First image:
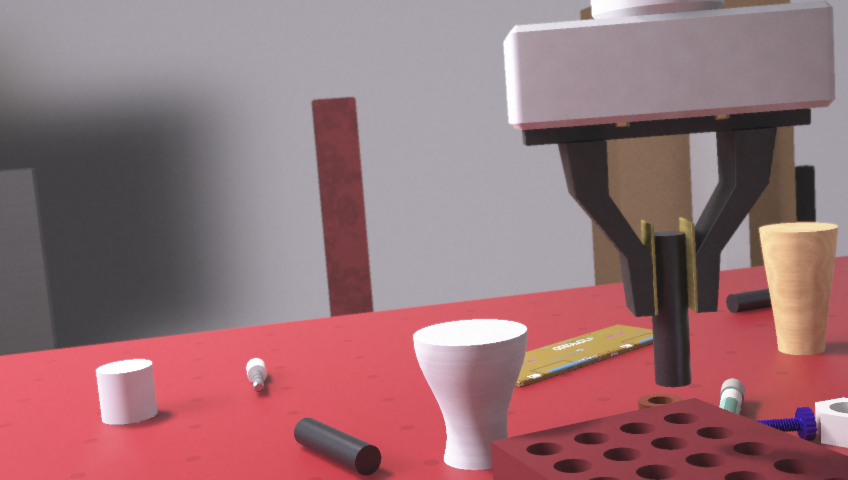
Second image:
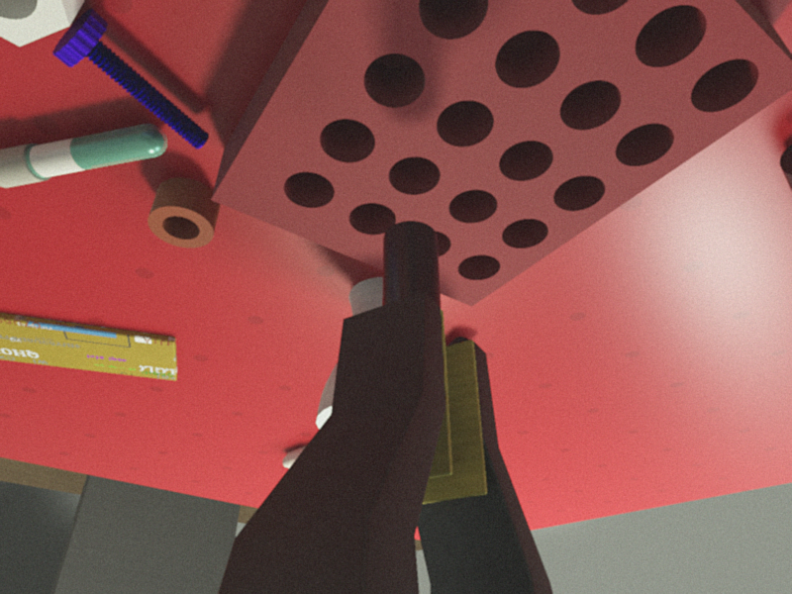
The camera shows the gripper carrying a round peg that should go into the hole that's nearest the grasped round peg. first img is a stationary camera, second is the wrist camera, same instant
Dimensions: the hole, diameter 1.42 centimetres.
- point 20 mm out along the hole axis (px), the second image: (415, 232)
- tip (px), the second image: (410, 238)
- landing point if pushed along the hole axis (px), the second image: (409, 171)
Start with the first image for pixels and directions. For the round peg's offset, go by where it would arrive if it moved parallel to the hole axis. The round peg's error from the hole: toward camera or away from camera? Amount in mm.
Away from camera, 0.8 mm.
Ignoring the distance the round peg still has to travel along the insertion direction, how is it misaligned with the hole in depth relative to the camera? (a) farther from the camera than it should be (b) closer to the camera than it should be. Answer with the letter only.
a
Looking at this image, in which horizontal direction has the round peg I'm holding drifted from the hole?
To the right.
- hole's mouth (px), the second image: (414, 176)
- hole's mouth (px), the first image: (669, 443)
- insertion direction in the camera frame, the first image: [0.08, 0.99, 0.12]
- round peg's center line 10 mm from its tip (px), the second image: (410, 271)
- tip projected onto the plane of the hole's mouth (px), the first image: (675, 442)
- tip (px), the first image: (673, 382)
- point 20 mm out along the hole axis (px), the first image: (667, 392)
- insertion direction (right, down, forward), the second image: [0.00, -0.83, 0.56]
